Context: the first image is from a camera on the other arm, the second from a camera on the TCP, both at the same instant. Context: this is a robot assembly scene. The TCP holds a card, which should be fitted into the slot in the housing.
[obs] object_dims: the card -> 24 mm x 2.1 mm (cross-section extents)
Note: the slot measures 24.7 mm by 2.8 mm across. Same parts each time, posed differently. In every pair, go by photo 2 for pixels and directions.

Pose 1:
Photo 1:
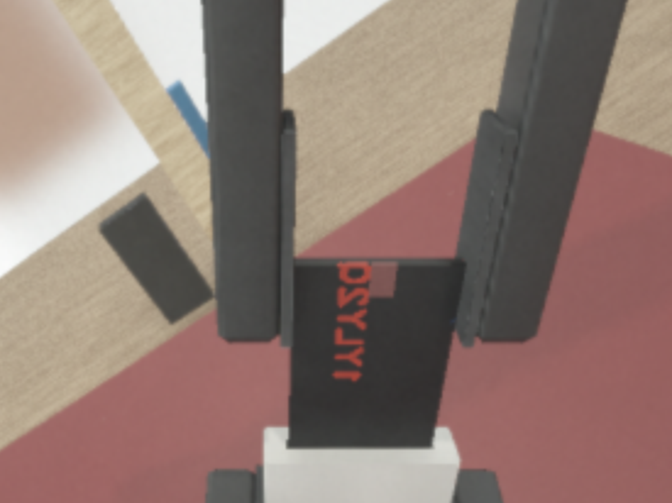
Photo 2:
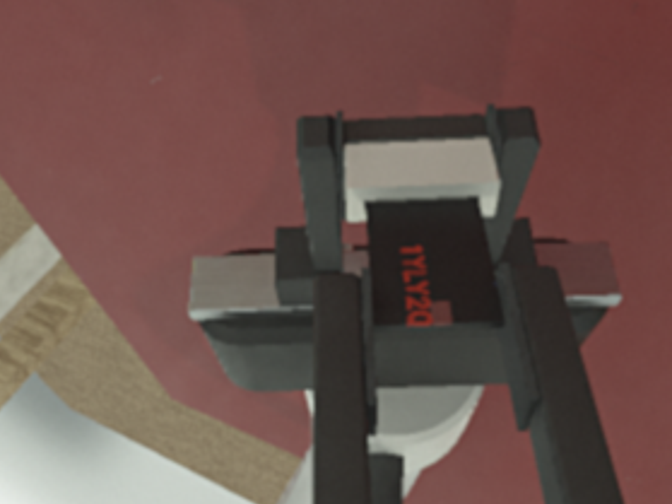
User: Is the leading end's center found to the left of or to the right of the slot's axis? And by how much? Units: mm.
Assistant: 0.0 mm

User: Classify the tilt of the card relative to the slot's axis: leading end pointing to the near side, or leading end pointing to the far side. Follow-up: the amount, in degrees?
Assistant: 0°
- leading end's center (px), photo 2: [421, 203]
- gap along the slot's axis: 0.2 mm

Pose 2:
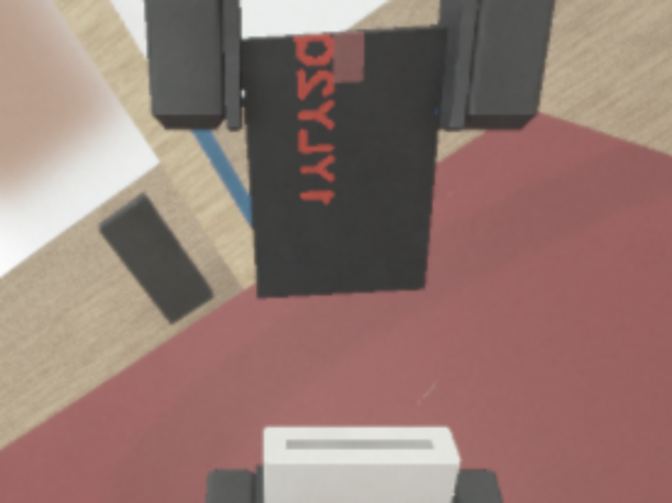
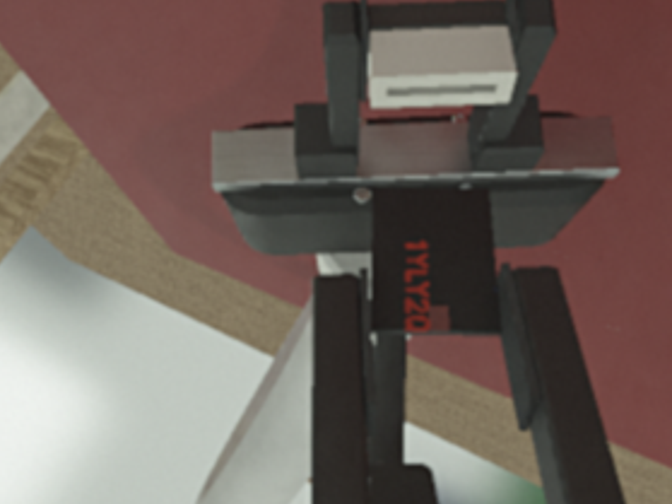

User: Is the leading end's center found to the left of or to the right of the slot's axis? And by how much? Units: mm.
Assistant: 4.8 mm left

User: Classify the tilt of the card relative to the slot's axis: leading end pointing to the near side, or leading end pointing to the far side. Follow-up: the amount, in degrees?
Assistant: 2° to the far side
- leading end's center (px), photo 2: [430, 190]
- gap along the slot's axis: 27.1 mm

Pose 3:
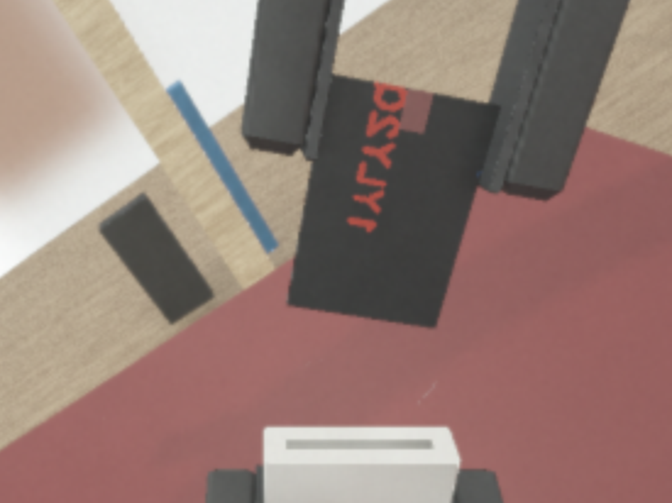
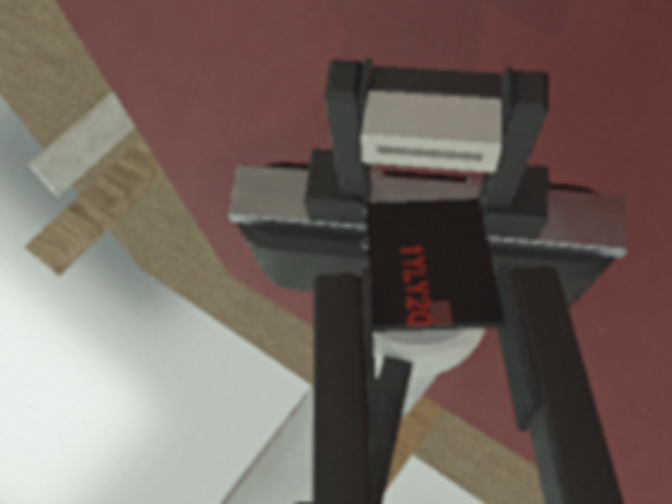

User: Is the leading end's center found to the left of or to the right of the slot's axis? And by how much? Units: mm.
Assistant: 0.6 mm left

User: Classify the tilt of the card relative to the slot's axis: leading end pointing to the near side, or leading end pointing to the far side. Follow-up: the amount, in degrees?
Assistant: 9° to the far side
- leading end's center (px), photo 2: [421, 203]
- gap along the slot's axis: 20.0 mm

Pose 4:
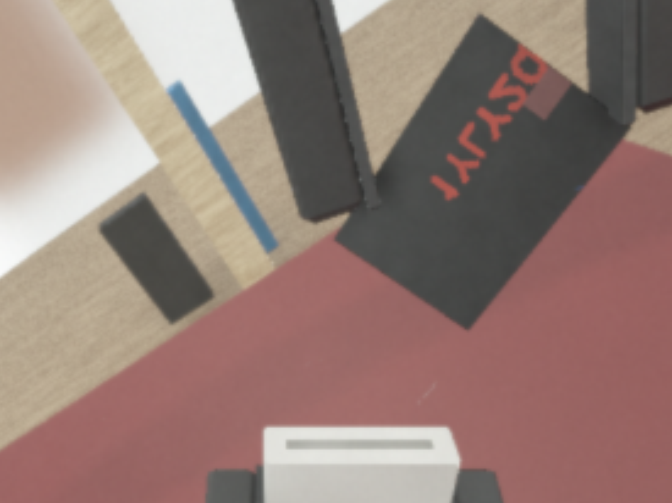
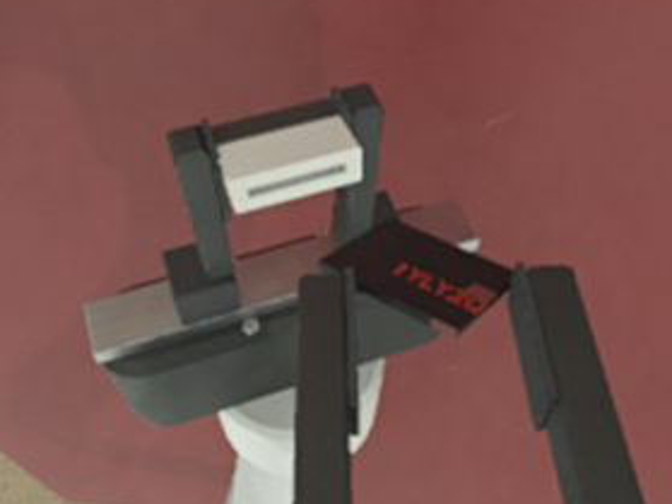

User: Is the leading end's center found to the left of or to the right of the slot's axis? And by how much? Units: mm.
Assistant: 4.9 mm right
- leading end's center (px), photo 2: [354, 241]
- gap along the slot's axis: 27.1 mm

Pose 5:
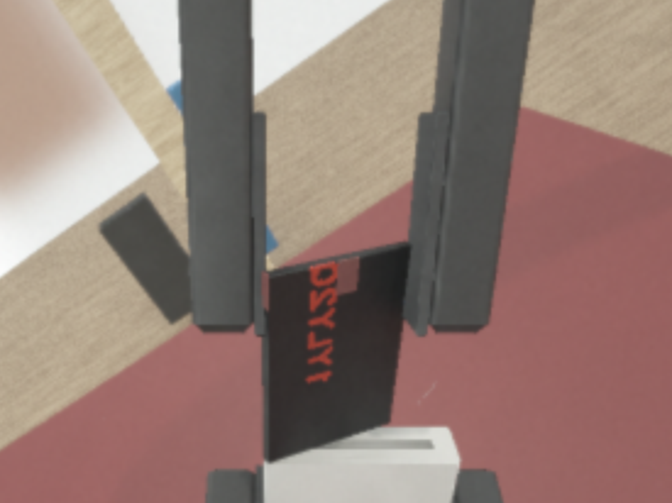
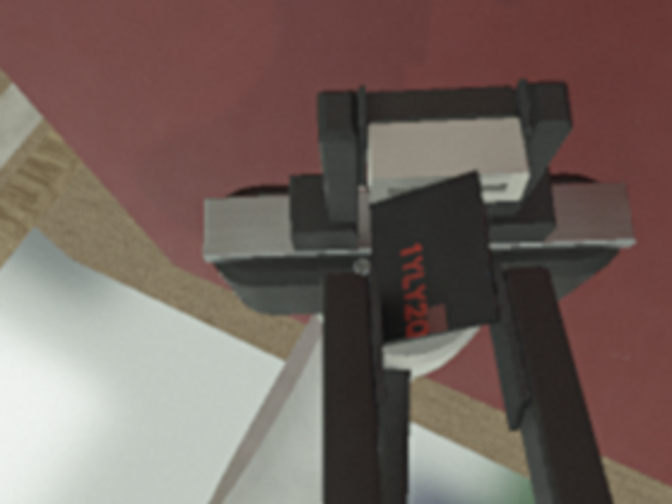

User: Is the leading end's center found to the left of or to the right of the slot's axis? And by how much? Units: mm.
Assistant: 5.0 mm left

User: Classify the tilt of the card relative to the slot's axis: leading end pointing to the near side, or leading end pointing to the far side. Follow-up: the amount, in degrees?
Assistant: 0°
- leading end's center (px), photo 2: [422, 188]
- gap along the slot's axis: 0.1 mm

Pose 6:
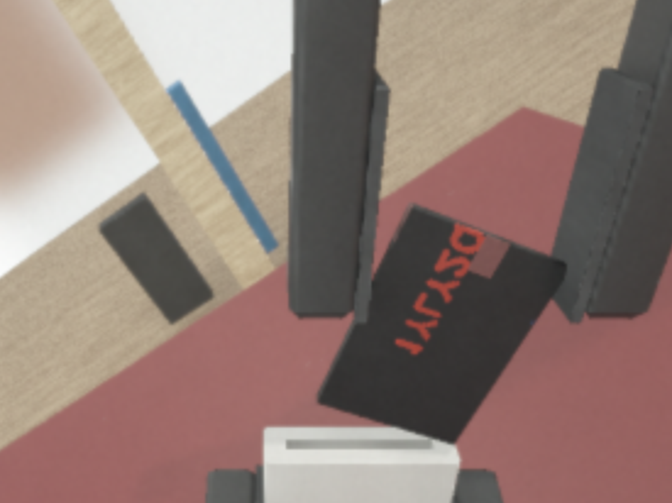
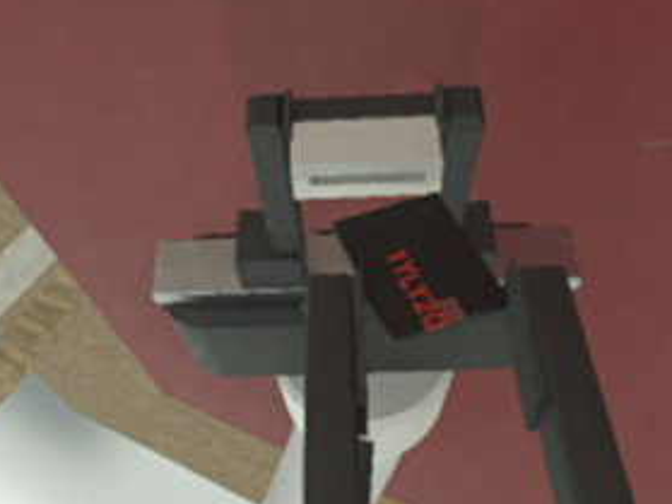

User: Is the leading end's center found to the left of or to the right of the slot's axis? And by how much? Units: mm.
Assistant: 3.2 mm right
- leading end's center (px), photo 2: [384, 208]
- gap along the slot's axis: 6.5 mm
